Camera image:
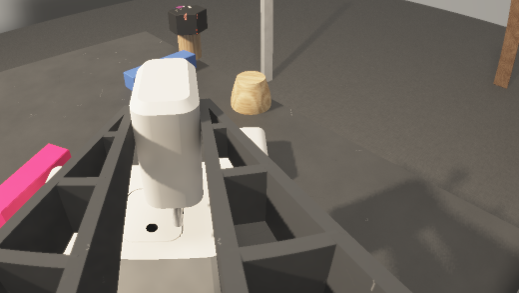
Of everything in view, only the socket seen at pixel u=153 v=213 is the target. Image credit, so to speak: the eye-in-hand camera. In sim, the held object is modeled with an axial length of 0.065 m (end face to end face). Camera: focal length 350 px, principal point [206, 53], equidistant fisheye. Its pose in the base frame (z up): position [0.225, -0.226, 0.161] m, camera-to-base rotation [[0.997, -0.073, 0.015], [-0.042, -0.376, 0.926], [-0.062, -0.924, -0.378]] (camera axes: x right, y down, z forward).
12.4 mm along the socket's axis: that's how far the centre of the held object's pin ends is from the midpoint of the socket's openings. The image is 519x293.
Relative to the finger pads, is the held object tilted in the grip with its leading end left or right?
left
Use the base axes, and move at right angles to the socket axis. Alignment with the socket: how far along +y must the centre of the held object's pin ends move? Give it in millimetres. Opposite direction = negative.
8.6
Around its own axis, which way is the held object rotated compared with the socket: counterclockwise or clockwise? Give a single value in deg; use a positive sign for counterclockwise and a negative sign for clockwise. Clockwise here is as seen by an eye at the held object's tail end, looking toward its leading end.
2
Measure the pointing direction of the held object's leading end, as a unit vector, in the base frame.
[-0.03, 0.00, -1.00]
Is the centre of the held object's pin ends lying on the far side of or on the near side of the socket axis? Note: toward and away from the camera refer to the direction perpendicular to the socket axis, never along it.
near side
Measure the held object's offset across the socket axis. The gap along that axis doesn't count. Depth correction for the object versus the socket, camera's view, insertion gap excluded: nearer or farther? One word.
farther
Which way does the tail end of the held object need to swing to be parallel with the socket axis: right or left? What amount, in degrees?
left, 2°
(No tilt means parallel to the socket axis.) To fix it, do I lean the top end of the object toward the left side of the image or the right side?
Left side
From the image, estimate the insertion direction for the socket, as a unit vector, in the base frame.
[0.00, 0.00, -1.00]
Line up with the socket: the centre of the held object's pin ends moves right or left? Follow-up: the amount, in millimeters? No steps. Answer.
left, 11.6 mm
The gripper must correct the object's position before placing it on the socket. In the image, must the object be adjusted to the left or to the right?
To the left
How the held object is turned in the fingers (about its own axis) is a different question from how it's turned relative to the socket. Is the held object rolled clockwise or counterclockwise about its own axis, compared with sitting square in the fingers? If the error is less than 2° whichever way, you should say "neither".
neither
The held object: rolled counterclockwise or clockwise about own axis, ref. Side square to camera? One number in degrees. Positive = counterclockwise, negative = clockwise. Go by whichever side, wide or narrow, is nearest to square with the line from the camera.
-4
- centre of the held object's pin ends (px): [177, 208]
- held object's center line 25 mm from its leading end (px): [173, 166]
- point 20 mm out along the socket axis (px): [146, 184]
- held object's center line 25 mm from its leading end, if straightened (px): [170, 166]
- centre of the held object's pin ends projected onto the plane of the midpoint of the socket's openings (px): [180, 225]
